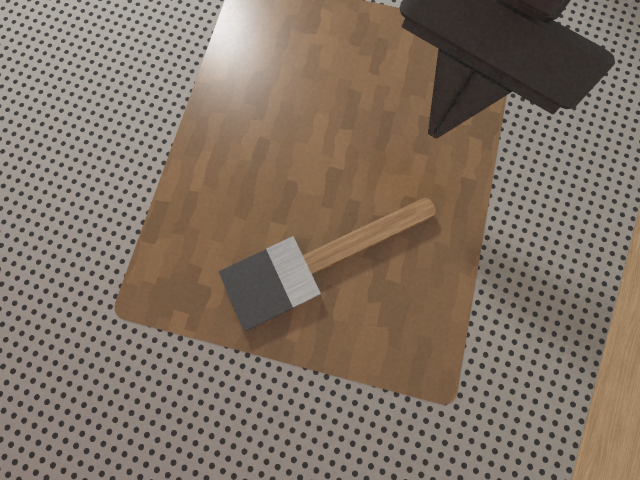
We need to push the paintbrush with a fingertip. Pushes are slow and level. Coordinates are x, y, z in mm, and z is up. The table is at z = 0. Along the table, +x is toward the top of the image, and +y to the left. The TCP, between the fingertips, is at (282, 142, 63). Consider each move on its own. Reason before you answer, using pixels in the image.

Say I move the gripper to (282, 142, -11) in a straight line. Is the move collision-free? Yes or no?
Path of the gripper's tip: (433, 134) to (410, 171)
Height above the table: 63 mm to -11 mm
After 62 mm, a finger hits the table at (412, 163).
Answer: No

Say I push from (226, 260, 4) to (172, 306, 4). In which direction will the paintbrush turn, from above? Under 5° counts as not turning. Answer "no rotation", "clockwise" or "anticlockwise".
Center of mass: (309, 264)
Path: (286, 223) to (233, 283)
Looking along the push, its line passes 41 mm right of the center of mass.
Pushing on the right turns it counterclockwise.
Answer: anticlockwise

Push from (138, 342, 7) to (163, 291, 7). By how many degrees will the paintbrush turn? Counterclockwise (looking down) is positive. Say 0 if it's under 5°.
Center of mass: (309, 264)
Path: (187, 323) to (248, 293)
The line of the push goes through the center of mass.
That leaves almost no lever to turn it.
Answer: 0
